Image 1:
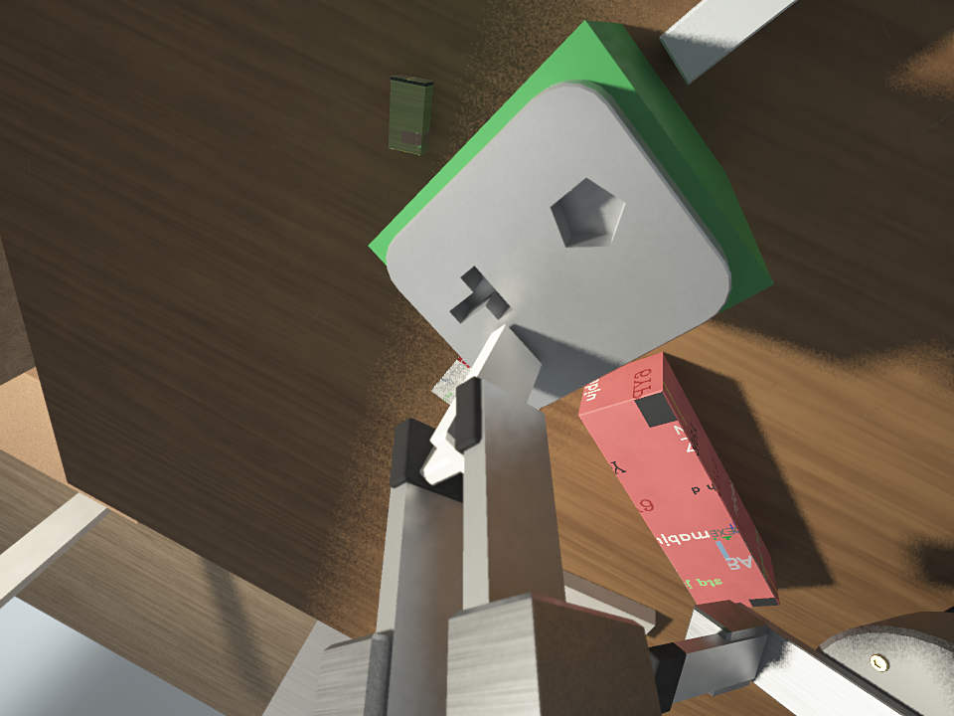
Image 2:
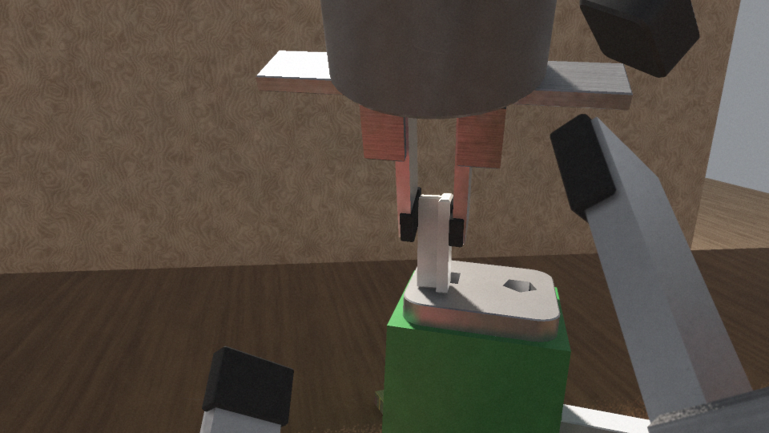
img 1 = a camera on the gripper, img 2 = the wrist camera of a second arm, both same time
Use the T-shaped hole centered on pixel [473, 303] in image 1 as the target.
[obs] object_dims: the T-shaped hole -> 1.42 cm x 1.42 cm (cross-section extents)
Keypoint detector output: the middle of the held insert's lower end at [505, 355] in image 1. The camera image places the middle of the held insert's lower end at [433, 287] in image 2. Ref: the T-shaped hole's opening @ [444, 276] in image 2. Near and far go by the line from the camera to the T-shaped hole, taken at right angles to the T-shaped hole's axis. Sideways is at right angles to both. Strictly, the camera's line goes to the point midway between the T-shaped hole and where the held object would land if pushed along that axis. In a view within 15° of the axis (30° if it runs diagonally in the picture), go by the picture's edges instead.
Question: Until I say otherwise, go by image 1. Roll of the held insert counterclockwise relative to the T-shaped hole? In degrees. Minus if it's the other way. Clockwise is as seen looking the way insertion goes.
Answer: 0
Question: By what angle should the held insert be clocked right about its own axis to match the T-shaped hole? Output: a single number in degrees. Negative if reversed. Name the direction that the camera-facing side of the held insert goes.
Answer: 0
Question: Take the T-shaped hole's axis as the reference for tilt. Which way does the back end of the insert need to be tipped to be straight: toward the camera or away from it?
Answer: The back end needs to be tipped toward the camera.
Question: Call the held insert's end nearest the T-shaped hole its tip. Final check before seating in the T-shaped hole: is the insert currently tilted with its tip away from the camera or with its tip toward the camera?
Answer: It is tilted with its tip 2° toward the camera.
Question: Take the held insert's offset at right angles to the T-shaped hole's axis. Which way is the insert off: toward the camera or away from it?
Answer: Away from the camera, 9 mm.
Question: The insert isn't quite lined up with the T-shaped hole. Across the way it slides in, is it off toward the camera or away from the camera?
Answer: away
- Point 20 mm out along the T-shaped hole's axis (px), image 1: [446, 343]
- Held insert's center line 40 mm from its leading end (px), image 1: [449, 465]
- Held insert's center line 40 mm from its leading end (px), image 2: [435, 199]
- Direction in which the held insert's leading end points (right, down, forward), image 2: [0.00, 0.97, 0.26]
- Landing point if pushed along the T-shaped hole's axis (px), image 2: [433, 288]
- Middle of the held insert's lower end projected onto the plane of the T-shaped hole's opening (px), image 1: [505, 354]
